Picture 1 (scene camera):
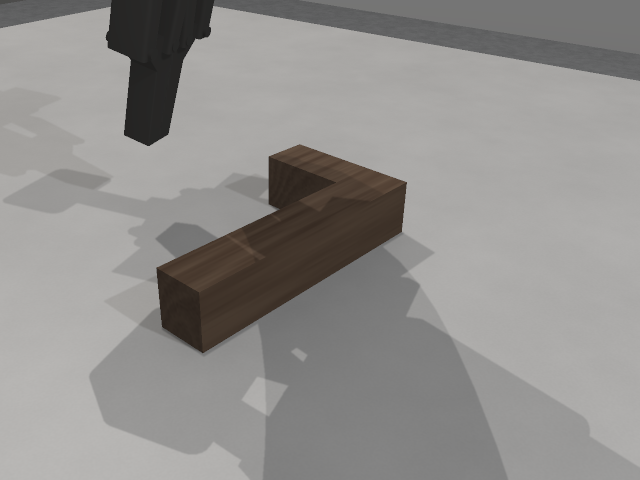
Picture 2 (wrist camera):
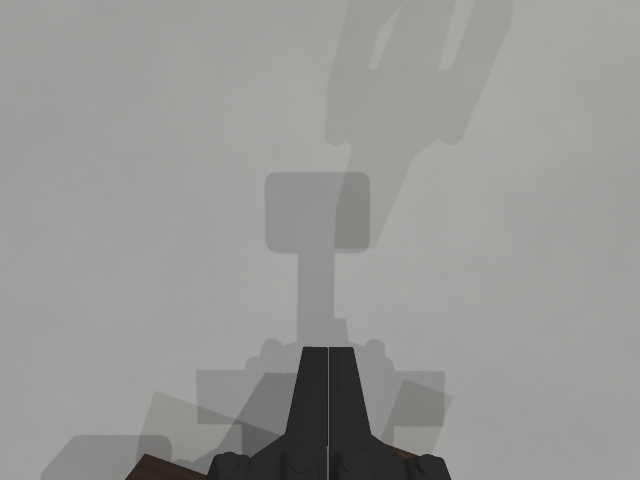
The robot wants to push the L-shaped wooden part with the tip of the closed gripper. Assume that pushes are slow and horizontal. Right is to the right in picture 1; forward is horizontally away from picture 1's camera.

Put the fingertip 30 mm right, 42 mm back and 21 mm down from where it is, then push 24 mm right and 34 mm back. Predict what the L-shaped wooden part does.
It slides, and turns counterclockwise by about 20° (seen from above).
